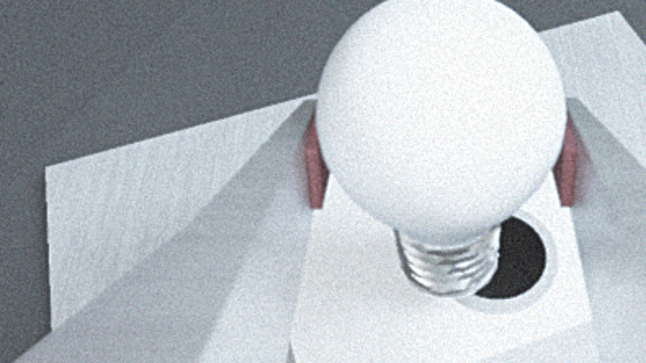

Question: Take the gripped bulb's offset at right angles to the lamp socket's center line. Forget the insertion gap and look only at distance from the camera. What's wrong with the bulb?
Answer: Too close to the camera.

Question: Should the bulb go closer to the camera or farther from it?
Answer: Farther

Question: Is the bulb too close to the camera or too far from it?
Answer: Too close

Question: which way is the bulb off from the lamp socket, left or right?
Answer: left

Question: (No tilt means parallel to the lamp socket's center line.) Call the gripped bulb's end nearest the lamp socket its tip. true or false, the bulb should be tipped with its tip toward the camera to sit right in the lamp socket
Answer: true

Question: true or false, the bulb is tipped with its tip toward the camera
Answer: false

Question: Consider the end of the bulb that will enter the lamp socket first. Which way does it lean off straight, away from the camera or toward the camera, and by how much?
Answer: Away from the camera, 2°
